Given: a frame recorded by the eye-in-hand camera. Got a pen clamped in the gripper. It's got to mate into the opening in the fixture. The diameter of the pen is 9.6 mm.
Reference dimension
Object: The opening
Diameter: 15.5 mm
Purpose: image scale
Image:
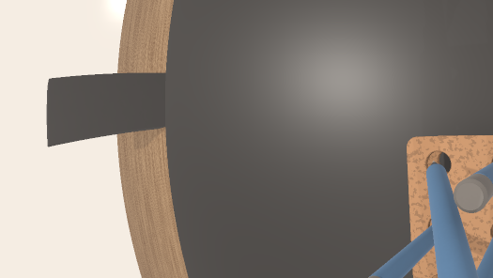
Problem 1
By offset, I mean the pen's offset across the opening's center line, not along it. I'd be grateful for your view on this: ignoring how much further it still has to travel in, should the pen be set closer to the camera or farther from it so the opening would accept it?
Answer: farther
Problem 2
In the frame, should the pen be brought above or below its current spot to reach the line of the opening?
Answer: Below
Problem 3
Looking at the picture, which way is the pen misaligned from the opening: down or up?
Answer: Up
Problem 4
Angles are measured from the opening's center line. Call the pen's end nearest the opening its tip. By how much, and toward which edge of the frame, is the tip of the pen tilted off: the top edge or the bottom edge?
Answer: 16.4° toward the top edge
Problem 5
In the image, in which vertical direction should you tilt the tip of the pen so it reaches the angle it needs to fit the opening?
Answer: Down
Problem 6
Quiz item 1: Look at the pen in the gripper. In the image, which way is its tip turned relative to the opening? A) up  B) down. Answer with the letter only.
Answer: A
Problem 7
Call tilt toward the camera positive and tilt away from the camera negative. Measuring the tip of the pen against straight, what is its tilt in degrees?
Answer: -18.3°
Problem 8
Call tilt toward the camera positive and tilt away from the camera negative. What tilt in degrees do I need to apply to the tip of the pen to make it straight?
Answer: +18.3°
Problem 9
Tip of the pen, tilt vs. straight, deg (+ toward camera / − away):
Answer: -18.3°
